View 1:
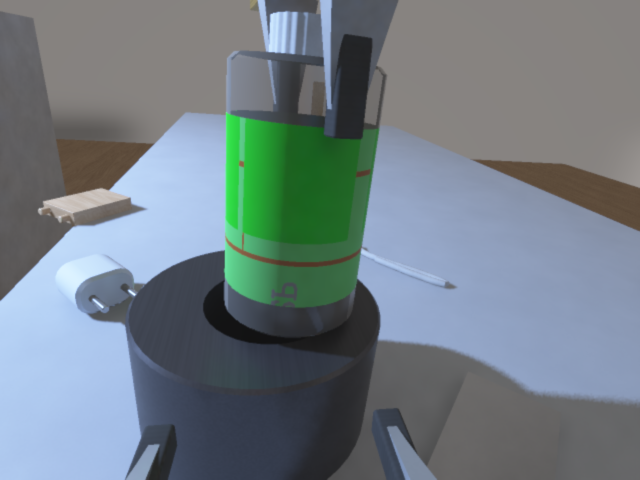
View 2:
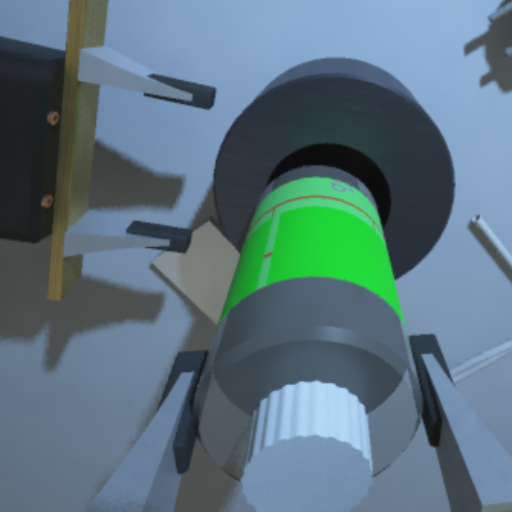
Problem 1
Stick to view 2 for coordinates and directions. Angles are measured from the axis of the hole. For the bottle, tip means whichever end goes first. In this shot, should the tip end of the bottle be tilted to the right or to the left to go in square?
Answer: It should be tilted to the right.

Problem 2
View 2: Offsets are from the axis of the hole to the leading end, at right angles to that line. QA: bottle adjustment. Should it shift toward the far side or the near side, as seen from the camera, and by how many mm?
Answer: Near side, 7.6 mm

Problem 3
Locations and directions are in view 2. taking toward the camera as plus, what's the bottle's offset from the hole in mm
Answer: -7.6 mm

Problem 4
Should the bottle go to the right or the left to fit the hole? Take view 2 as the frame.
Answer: It should go to the right.

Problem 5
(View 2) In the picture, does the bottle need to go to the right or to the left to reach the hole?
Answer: It needs to go to the right.

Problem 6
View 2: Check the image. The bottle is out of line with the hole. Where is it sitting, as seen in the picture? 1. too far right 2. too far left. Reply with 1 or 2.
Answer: 2
